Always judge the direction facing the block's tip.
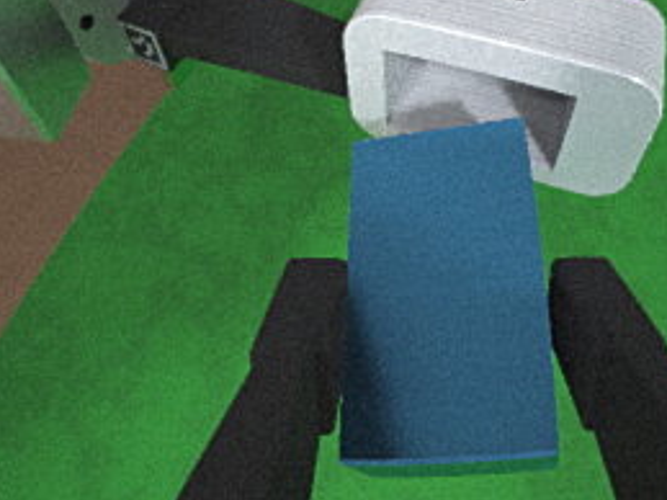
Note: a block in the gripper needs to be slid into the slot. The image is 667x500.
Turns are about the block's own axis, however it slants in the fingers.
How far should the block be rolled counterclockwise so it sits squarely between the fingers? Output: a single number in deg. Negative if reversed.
14
